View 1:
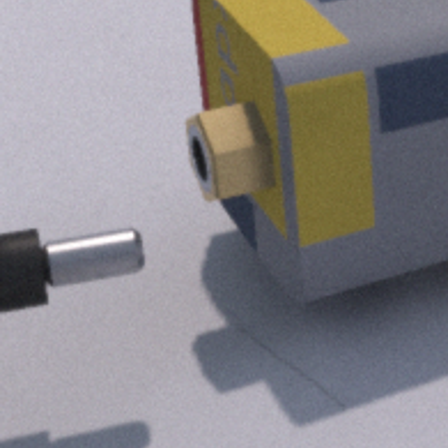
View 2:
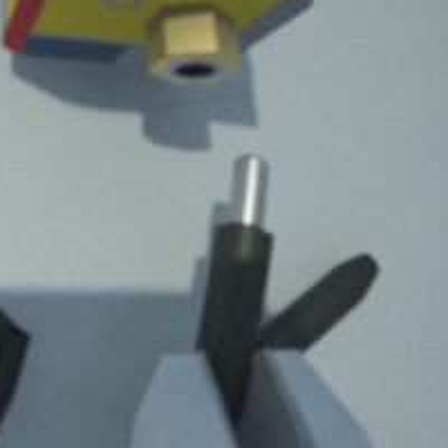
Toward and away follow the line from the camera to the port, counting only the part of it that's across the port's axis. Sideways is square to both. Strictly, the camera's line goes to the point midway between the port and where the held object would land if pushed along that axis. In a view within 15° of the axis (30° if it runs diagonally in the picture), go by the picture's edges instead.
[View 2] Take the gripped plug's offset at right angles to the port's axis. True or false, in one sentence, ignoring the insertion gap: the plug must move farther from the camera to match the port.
False, it must not move farther from the camera.
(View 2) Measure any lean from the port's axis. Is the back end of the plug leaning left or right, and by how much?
Left, 8°
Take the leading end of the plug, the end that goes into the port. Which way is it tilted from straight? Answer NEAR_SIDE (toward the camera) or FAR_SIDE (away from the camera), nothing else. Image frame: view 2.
FAR_SIDE
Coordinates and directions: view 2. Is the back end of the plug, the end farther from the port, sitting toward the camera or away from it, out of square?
Toward the camera
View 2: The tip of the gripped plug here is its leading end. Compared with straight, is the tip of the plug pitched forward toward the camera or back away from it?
The tip is pitched back away from the camera.
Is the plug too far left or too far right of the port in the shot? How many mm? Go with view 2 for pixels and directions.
Right, 7.5 mm
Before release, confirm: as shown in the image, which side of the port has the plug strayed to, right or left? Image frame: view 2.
Right
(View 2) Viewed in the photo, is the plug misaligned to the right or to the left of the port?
Right
